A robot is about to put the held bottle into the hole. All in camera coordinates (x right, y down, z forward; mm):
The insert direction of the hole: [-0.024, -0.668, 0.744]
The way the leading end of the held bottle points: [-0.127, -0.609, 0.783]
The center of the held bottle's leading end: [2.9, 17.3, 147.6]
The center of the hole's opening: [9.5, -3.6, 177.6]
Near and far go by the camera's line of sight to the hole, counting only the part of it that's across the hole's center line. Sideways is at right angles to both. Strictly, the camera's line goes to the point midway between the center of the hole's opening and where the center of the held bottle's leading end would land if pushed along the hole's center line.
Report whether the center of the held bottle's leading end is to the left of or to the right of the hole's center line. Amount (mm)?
Left, 7.1 mm
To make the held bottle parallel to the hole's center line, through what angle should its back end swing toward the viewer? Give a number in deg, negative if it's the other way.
-3.5
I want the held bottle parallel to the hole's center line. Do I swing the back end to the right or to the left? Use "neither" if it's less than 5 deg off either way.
Left
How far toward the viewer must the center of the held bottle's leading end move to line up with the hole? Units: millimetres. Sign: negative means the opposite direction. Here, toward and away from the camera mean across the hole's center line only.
-5.1
